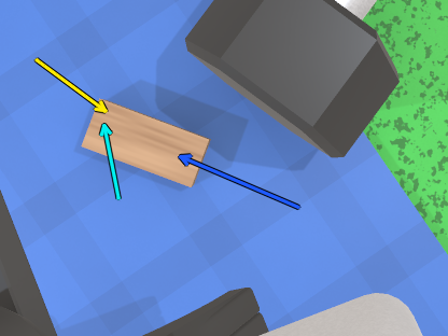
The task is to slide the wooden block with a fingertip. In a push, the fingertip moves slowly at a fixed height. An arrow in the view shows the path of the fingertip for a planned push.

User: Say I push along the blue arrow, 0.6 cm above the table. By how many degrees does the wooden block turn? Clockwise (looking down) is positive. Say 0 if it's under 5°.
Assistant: 0
